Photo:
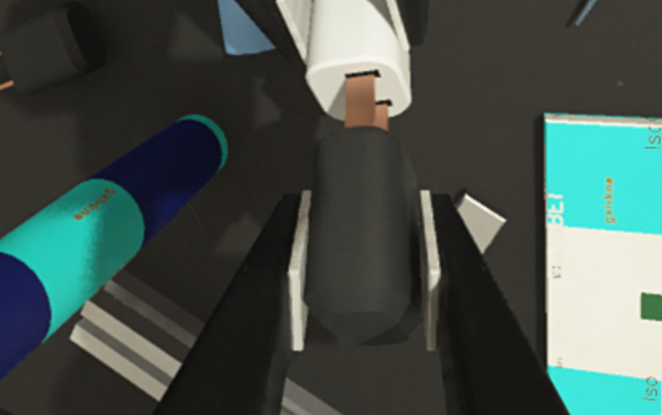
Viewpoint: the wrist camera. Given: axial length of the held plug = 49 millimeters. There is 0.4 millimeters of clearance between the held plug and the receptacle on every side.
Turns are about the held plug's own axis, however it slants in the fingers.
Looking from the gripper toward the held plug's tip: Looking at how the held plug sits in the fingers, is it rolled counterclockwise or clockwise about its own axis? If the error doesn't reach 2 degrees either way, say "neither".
counterclockwise
